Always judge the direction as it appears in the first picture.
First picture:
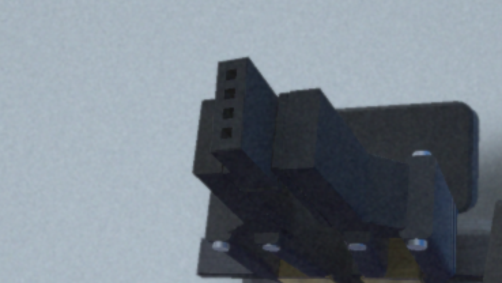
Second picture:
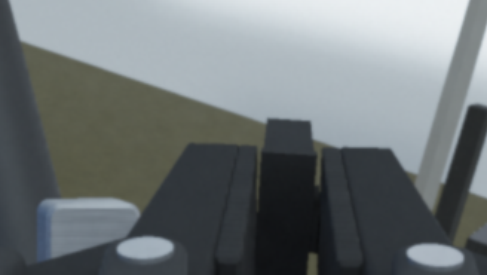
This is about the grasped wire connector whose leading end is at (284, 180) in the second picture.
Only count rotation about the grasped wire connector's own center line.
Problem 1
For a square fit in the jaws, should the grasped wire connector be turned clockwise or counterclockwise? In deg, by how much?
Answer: 3° clockwise
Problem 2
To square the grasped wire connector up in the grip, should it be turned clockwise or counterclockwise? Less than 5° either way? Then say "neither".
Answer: neither
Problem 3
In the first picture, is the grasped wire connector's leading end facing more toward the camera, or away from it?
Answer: toward
